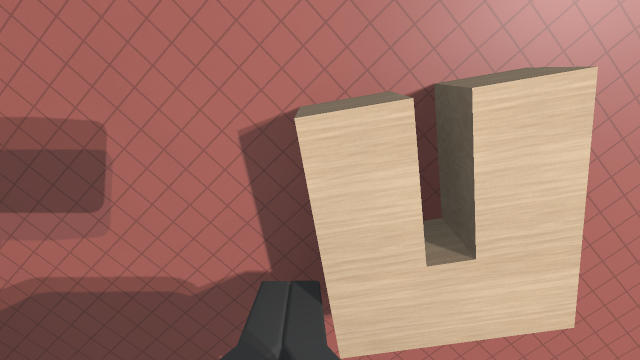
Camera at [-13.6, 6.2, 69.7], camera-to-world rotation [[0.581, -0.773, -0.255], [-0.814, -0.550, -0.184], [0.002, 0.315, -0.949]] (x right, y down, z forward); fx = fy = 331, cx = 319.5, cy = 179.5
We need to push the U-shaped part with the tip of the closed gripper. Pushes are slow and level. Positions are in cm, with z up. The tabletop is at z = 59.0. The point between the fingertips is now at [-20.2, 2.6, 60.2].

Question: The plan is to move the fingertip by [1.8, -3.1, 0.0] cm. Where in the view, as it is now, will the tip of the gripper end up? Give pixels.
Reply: [392, 305]

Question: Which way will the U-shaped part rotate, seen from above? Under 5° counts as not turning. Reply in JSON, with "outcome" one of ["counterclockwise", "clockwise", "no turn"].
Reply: {"outcome": "counterclockwise"}
